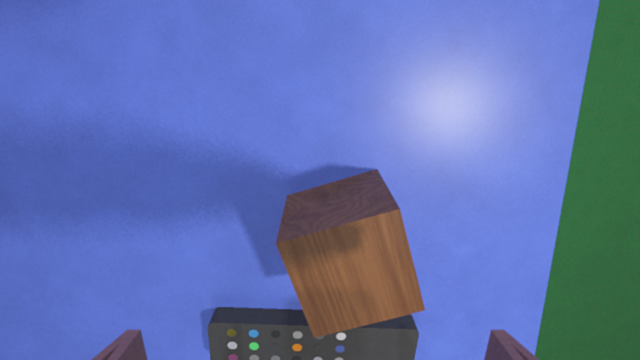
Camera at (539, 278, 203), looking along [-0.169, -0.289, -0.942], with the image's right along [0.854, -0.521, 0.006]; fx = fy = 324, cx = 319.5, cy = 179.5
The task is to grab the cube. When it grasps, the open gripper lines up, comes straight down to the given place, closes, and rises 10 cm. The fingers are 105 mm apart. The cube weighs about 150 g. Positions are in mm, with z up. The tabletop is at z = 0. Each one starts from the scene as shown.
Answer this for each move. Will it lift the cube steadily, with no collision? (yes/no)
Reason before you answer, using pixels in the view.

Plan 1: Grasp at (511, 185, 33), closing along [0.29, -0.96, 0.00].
Open fingertips: (292, 179) and (420, 284)
Their height above the table: 33 mm
Way in: clear.
The fingers overlap it by 29 mm from their tips.
Width at the pads: 76 mm
Once gripped, the pads press on it about 15° from head-on.
Weight: about 150 g
Center of mass: (348, 246), 13 mm horizontally from the middle of where it's gripped
The pads can hold that.
Answer: yes

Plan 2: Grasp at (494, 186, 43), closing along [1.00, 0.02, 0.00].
Open fingertips: (261, 297) and (418, 210)
Their height above the table: 43 mm
Way in: clear.
The fingers overlap it by 19 mm from their tips.
Width at the pads: 67 mm
Once gripped, the pads press on it about 10° from head-on.
Weight: about 150 g
Center of mass: (348, 246), 5 mm horizontally from the middle of where it's gripped
The pads can hold that.
Answer: yes

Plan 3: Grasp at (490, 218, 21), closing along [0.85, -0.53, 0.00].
Open fingertips: (214, 198) and (387, 198)
Their height above the table: 21 mm
Way in: a finger hits the cube at (405, 229).
Answer: no

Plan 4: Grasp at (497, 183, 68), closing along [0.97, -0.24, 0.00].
Open fingertips: (247, 311) and (450, 257)
Their height above the table: 68 mm
Way in: clear.
Between the pads: nothing. They close 5 mm short of it.
Answer: no

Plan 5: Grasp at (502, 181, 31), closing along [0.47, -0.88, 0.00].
Open fingertips: (273, 204) and (420, 281)
Their height above the table: 31 mm
Way in: clear.
The fingers overlap it by 31 mm from their tips.
Width at the pads: 87 mm
Once gripped, the pads press on it head-on.
Weight: about 150 g
Center of mass: (348, 246), 2 mm horizontally from the middle of where it's gripped
The pads can hold that.
Answer: yes

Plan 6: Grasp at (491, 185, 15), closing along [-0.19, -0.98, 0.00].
Open fingertips: (301, 161) and (355, 296)
Their height above the table: 15 mm
Way in: clear.
The fingers overlap it by 47 mm from their tips.
Width at the pads: 63 mm
Once gripped, the pads press on it head-on.
Weight: about 150 g
Center of mass: (348, 246), 10 mm horizontally from the middle of where it's gripped
The pads can hold that.
Answer: yes

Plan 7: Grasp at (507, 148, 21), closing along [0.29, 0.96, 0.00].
Open fingertips: (363, 198) and (394, 330)
Their height above the table: 21 mm
Way in: a finger hits the cube at (384, 222).
Answer: no

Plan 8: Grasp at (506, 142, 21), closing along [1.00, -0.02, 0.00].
Open fingertips: (314, 309) and (456, 241)
Their height above the table: 21 mm
Way in: clear.
The fingers overlap it by 42 mm from their tips.
They meet a corner or a slope.
That's too steep for friction to hold.
Answer: no
